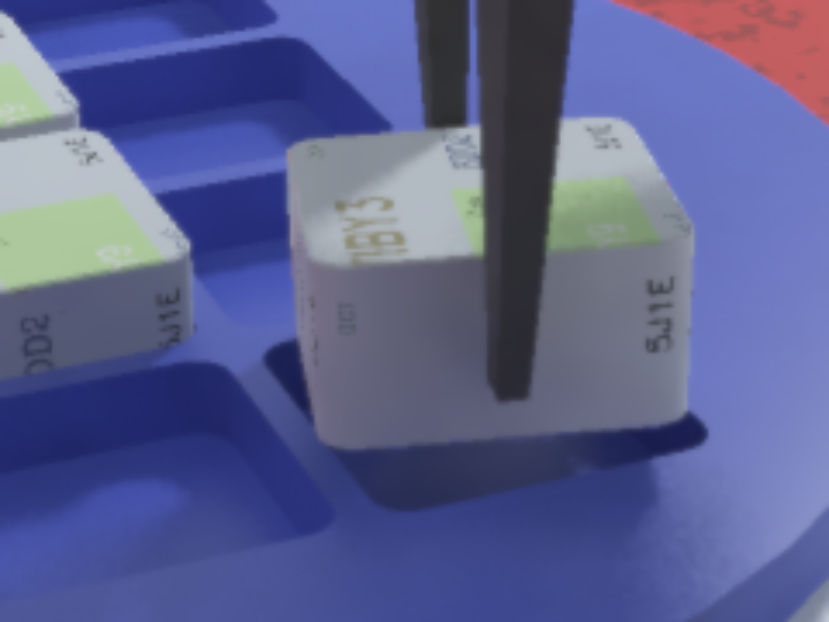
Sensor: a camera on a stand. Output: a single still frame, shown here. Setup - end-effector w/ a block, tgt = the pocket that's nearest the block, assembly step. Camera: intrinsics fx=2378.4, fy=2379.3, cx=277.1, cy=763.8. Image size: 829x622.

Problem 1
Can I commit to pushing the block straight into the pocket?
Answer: No. Swing the block's tail end 3 deg to the right and 5 deg toward the viewer, pivoting on its leading end. Twist it 17 deg anticlockwise, as seen from its tail end. Then guide it straight in.
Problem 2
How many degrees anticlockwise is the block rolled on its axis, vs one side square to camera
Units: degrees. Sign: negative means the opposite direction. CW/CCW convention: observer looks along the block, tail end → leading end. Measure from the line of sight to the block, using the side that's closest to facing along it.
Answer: 8
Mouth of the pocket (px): (479, 393)
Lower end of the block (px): (481, 364)
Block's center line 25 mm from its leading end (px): (479, 189)
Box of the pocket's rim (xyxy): [251, 286, 723, 518]
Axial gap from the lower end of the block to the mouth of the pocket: 5 mm
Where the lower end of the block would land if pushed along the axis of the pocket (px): (480, 394)
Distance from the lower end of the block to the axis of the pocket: 0 mm
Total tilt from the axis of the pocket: 5 deg
